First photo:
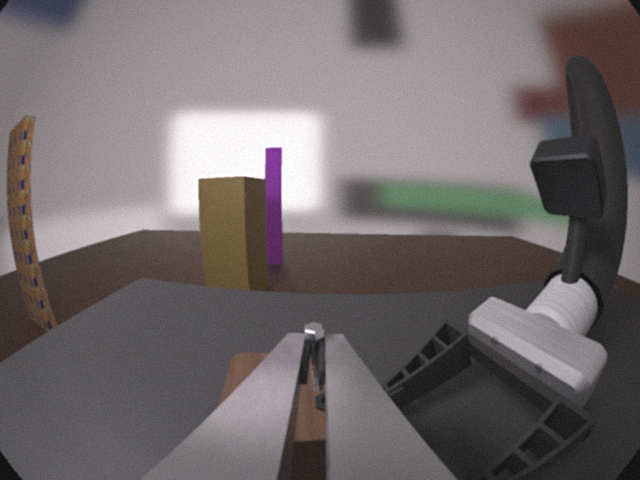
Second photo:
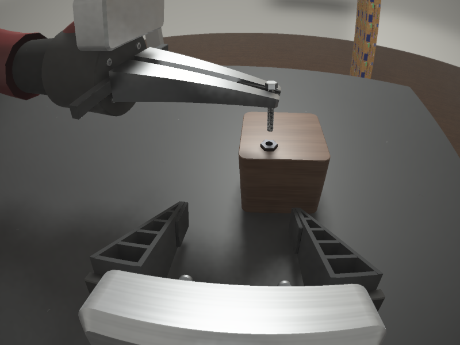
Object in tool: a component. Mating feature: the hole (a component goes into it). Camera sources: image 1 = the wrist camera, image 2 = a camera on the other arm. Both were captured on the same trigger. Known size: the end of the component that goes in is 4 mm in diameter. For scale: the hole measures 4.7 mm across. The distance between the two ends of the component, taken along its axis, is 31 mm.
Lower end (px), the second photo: (270,130)
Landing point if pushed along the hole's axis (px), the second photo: (269,140)
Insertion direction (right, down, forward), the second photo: [0.07, 0.74, 0.67]
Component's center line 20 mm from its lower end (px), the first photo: (315,352)
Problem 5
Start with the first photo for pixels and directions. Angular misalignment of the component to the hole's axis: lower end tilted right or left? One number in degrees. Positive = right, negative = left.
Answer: 4
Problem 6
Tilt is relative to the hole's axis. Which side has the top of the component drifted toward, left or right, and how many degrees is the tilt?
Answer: Left, 4°
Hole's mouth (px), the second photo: (269,143)
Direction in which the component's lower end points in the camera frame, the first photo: [0.05, 0.98, 0.17]
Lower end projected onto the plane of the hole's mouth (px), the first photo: (318,399)
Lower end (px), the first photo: (318,388)
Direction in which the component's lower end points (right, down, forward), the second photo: [0.05, 0.78, 0.62]
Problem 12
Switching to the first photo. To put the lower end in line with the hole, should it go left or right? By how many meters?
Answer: 0.0035 m right
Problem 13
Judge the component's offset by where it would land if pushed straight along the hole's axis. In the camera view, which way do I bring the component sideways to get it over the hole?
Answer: To the right
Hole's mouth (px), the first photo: (326,399)
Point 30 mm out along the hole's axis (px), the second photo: (270,100)
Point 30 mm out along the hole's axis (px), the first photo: (329,347)
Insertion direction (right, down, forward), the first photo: [-0.01, 0.98, 0.18]
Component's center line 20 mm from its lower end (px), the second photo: (271,100)
